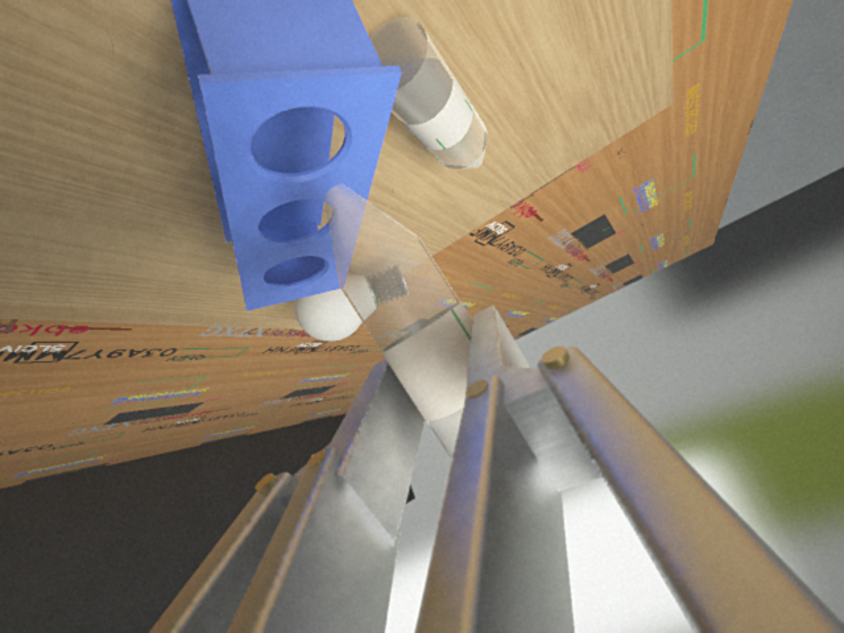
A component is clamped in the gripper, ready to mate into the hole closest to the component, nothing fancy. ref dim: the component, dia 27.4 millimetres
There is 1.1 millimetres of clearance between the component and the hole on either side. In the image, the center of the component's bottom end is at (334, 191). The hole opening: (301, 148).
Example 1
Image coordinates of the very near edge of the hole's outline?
(287, 113)
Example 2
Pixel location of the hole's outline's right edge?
(346, 133)
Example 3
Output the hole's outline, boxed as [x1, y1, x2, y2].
[251, 110, 347, 179]
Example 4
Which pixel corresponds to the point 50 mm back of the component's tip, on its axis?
(426, 335)
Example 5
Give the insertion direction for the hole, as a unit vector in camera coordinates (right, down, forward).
[-0.37, -0.89, 0.26]
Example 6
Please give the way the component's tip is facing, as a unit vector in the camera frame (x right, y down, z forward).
[-0.54, -0.84, -0.04]
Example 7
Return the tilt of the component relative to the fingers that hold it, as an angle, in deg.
78°
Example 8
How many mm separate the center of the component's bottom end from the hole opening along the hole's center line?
20.5 mm
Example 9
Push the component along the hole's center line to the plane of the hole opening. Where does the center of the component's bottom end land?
(312, 135)
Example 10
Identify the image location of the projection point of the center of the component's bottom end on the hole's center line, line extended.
(321, 203)
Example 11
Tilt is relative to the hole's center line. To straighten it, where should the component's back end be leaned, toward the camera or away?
It should be leaned toward the camera.
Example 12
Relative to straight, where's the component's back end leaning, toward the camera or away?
It's leaning away from the camera.
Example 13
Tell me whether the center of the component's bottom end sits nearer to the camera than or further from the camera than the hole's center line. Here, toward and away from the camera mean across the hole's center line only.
Nearer
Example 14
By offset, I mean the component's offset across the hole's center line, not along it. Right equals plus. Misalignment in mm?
4.6 mm
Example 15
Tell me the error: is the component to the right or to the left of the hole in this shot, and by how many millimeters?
To the right, 4.6 millimeters
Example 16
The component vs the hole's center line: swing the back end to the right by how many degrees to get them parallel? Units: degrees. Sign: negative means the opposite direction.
-12
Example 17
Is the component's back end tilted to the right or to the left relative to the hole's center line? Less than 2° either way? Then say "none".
Right
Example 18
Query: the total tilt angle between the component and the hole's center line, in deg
20°
